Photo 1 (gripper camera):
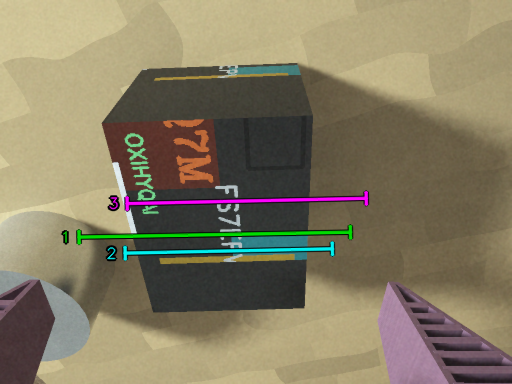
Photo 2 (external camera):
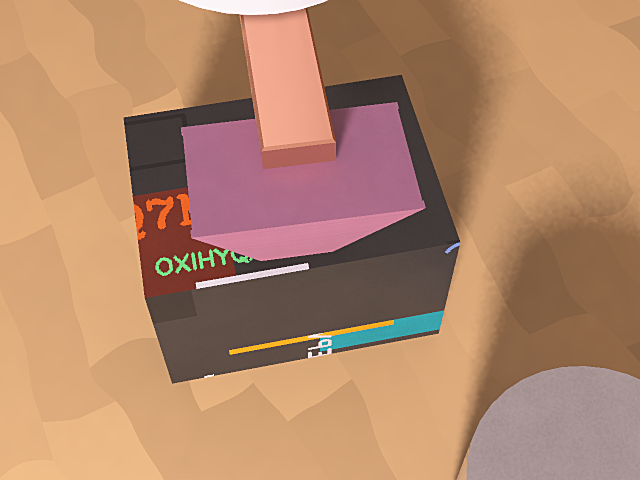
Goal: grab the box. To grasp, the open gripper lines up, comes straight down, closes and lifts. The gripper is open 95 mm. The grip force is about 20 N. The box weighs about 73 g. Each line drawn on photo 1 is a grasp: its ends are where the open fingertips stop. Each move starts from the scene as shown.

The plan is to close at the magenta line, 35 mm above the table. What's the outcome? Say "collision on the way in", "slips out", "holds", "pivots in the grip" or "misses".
holds

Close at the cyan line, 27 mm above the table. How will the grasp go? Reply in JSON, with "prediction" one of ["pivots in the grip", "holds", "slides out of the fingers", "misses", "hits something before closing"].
{"prediction": "holds"}
